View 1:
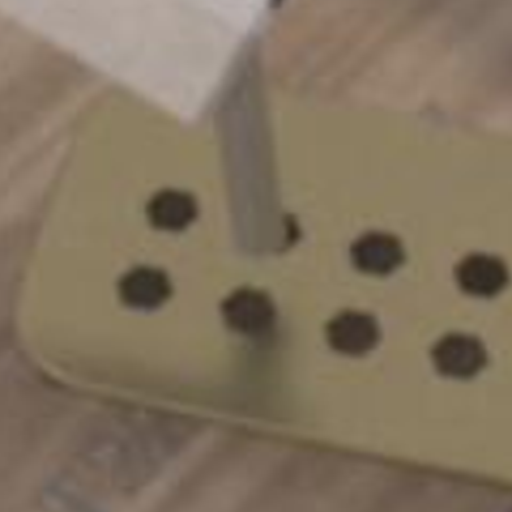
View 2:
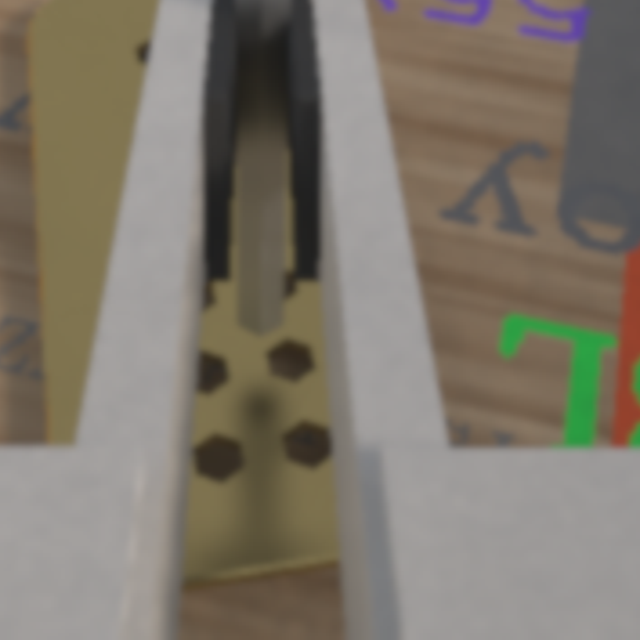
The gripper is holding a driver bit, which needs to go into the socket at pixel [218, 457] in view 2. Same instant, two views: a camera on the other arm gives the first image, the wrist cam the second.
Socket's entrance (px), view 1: (172, 210)
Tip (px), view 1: (260, 238)
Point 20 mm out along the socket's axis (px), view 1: (162, 77)
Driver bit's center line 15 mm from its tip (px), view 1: (244, 134)
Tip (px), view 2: (260, 315)
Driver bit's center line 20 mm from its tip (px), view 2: (261, 189)
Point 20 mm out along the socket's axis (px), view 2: (215, 324)
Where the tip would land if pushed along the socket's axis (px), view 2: (260, 360)
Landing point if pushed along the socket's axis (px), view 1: (261, 283)
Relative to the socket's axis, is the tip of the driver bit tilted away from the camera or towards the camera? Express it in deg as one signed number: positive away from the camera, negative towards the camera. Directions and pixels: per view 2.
4.3
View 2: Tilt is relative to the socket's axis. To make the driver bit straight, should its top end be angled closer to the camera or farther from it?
It should be angled farther from the camera.
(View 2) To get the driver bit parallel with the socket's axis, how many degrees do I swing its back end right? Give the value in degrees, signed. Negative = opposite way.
0.0
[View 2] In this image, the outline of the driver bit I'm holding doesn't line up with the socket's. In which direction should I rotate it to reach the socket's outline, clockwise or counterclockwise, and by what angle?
Counterclockwise, 9.6°.
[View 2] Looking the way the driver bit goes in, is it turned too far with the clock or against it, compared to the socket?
With it
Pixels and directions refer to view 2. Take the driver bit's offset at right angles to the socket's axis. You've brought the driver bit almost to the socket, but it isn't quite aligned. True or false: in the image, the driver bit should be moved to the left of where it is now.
True
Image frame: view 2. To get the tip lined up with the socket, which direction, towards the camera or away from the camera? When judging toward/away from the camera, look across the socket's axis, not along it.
Towards
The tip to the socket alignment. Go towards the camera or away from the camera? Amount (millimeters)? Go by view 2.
11.0 mm towards
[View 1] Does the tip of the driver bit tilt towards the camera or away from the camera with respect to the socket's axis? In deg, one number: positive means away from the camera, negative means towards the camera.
-1.9
